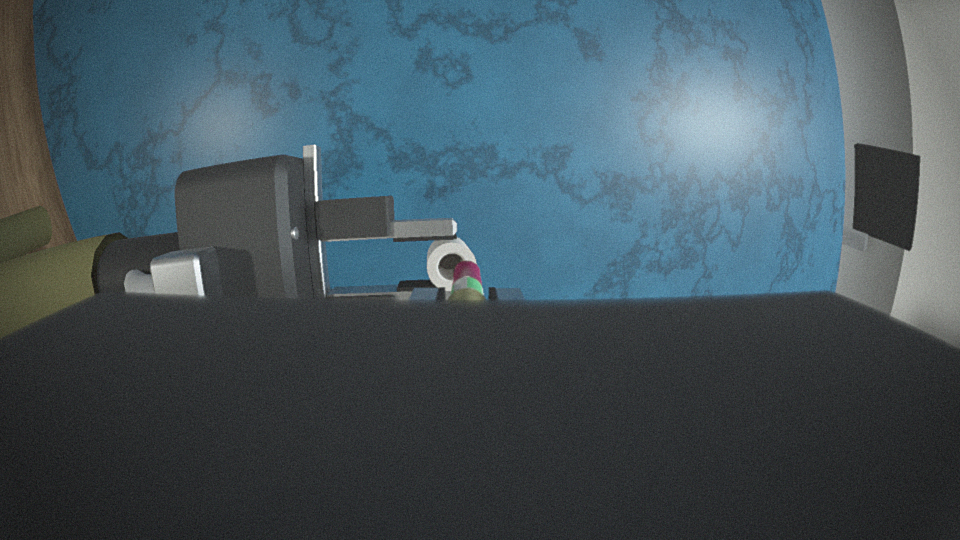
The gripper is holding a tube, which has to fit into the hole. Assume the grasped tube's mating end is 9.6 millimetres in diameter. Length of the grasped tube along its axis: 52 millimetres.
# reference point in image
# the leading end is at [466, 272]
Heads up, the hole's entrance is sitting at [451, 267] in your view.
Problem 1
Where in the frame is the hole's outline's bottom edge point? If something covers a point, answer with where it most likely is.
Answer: [452, 280]

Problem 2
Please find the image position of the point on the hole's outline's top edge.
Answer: [451, 253]

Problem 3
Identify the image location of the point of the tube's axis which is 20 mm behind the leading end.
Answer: [466, 287]

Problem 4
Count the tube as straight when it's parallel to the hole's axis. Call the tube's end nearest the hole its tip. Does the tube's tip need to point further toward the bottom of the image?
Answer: Yes

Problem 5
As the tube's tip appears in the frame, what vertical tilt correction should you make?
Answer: Tip tilted down

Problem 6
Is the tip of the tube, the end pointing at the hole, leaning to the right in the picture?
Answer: Yes

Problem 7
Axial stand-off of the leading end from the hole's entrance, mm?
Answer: Hard to tell when looking along the axis: probably 6 to 22 mm. A look from the side would help.

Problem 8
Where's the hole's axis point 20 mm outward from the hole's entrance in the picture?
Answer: [455, 278]

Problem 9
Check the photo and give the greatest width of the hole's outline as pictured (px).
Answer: 28

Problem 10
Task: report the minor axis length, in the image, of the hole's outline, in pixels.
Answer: 27
